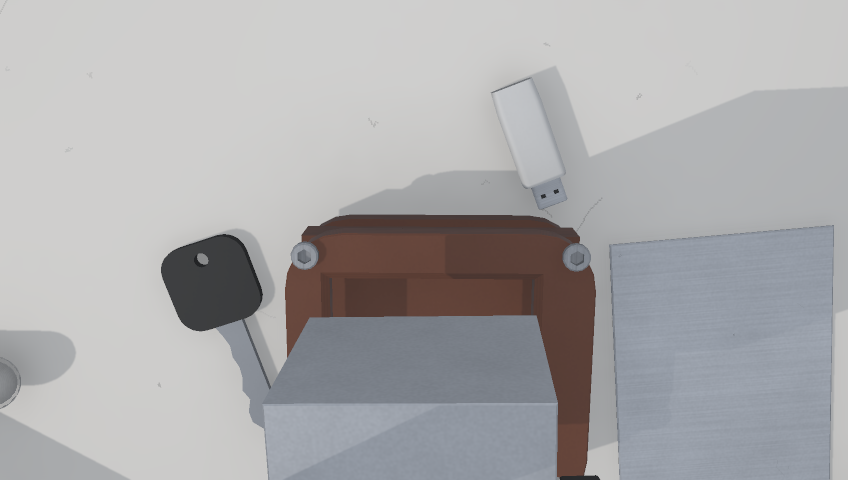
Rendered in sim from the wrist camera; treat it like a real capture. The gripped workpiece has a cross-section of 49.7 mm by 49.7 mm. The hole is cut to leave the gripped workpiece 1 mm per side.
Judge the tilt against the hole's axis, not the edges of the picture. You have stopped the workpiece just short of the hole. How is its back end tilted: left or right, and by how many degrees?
Left, 2°

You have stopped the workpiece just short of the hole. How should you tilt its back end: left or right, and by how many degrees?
Right, 2°

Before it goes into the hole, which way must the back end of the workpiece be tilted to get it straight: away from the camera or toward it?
The back end must be tilted 2° toward the camera.

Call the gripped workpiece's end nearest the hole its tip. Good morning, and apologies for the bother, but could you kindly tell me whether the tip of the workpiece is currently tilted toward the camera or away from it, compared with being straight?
Toward

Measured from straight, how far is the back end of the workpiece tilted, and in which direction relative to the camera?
2°, away from the camera

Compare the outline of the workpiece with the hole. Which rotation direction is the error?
Counterclockwise

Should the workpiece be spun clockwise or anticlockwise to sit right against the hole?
clockwise

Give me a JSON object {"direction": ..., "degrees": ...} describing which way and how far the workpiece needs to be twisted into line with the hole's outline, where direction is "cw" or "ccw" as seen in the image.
{"direction": "cw", "degrees": 2}

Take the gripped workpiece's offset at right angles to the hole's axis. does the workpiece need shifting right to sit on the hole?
yes
